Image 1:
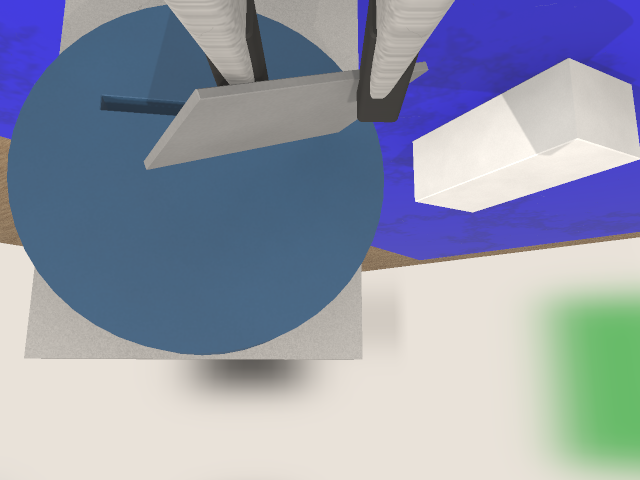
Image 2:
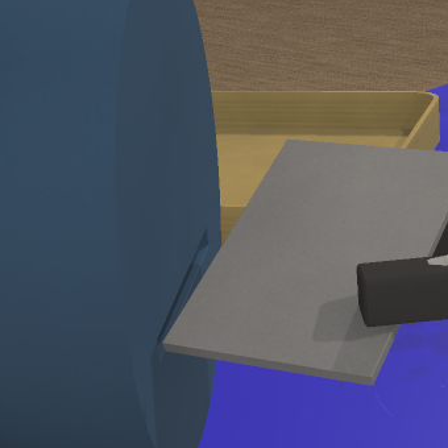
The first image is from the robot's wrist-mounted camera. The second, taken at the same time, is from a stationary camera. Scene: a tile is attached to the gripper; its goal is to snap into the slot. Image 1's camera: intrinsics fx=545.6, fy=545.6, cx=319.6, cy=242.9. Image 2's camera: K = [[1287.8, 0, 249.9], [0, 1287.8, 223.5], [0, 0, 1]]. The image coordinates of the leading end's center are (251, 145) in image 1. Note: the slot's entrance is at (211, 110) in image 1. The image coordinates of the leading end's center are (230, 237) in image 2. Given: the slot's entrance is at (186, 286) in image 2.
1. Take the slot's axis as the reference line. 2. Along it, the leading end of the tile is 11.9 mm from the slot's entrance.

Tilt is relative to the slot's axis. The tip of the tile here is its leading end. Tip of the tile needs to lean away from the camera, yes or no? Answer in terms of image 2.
No

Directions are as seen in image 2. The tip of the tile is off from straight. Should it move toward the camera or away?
toward

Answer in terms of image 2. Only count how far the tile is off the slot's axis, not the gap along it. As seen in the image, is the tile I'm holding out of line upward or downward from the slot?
upward

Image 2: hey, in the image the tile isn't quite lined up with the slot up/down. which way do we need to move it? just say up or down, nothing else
down

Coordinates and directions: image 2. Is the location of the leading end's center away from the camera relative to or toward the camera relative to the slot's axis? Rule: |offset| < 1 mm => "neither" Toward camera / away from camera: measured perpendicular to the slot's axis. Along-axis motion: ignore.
Toward

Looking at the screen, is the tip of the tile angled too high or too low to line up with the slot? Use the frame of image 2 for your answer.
Too high

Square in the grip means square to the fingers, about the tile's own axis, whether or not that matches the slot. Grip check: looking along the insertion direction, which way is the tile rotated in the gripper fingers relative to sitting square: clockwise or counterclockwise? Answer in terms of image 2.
Counterclockwise

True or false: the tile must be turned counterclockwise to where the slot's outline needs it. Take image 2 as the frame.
False

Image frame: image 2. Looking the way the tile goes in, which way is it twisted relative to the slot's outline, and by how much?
Counterclockwise, 22.2°
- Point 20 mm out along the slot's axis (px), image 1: (209, 75)
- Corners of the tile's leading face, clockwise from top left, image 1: (145, 161), (334, 125), (337, 132), (147, 169)
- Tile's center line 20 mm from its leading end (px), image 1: (285, 115)
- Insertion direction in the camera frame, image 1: [-0.17, 0.21, 0.96]
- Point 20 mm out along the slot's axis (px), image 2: (283, 284)
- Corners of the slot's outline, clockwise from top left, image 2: (207, 226), (209, 244), (159, 361), (157, 339)
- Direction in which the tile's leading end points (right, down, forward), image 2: [-0.89, -0.10, 0.45]
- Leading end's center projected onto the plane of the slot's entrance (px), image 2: (169, 239)
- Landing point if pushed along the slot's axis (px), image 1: (249, 161)
